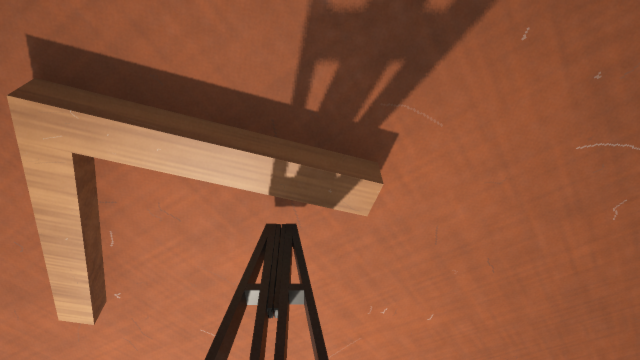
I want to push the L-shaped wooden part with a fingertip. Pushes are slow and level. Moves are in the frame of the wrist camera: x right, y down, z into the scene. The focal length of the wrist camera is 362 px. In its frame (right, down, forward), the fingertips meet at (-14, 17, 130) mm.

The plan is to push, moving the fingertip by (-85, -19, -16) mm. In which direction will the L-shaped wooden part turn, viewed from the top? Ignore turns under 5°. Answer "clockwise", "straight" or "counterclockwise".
straight
